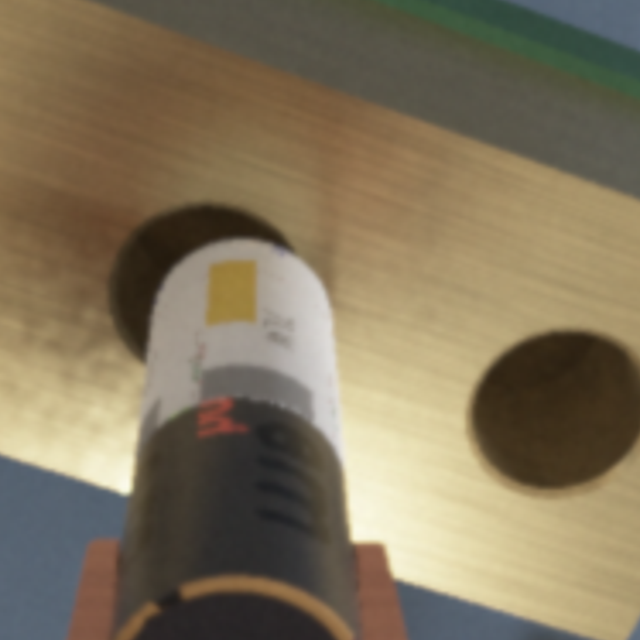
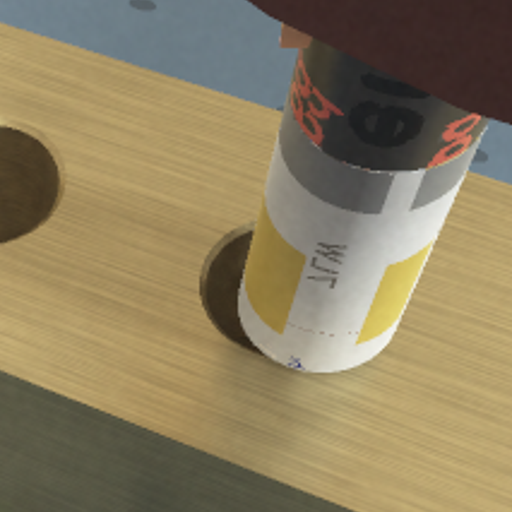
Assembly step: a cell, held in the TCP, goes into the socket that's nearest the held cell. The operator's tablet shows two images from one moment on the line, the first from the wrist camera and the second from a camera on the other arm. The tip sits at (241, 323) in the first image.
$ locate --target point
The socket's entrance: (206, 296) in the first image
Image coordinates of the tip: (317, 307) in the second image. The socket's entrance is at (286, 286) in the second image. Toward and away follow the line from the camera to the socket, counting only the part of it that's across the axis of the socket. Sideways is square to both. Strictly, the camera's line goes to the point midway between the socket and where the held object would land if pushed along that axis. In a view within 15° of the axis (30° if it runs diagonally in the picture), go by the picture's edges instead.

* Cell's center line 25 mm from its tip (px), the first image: (239, 432)
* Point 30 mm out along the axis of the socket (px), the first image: (201, 427)
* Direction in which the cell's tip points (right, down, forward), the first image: [0.02, -0.51, 0.86]
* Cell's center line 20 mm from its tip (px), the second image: (352, 203)
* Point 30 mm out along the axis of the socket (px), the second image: (339, 118)
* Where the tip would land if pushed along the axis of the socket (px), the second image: (316, 308)
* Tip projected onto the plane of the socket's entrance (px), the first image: (241, 322)

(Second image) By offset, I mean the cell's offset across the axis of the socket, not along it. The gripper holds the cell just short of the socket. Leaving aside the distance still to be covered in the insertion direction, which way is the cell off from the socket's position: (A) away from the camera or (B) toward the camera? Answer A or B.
B

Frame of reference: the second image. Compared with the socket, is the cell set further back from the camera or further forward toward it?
Further forward

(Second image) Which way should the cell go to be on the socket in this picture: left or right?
left

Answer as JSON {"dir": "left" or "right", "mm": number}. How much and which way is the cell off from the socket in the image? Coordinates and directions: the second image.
{"dir": "right", "mm": 4}
